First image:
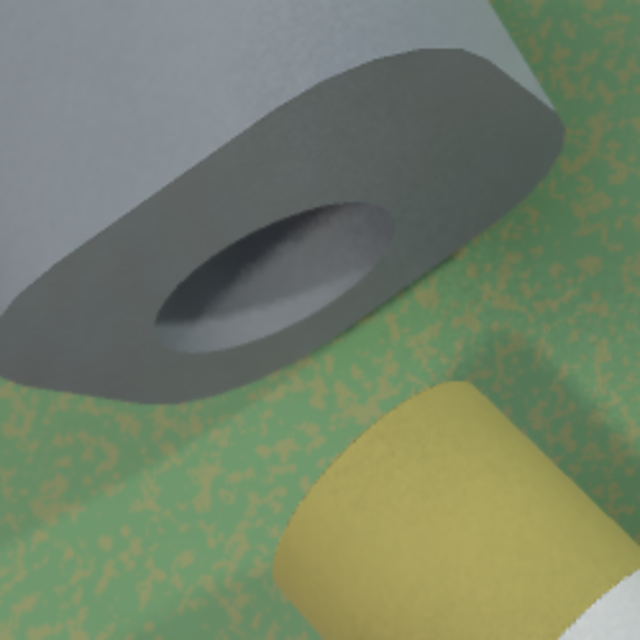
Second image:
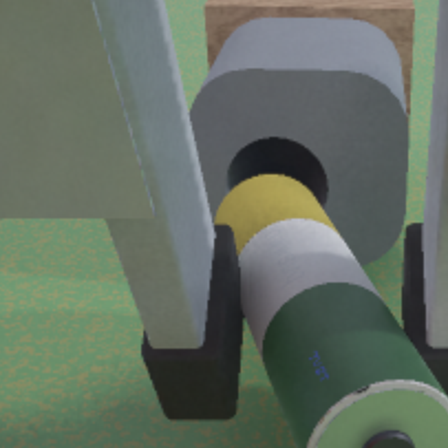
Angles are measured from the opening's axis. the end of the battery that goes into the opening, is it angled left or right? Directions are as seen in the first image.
left
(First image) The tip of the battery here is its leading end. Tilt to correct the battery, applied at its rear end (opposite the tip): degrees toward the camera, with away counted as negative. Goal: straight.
-6°
